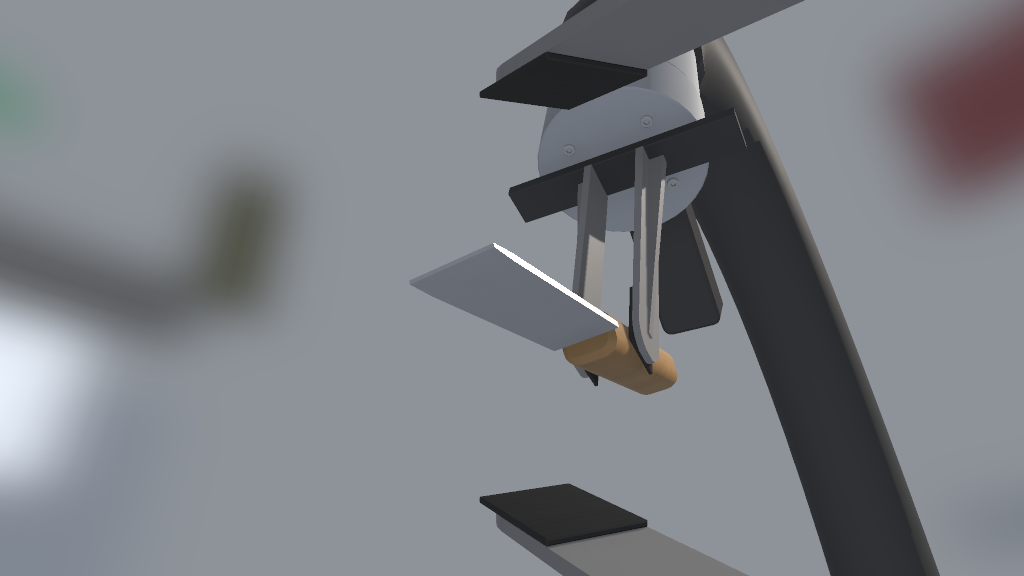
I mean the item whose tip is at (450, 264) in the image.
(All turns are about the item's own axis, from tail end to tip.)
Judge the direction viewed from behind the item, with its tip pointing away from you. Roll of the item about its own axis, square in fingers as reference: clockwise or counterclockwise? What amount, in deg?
Clockwise, 6°
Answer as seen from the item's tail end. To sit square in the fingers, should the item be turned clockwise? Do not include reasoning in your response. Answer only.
No
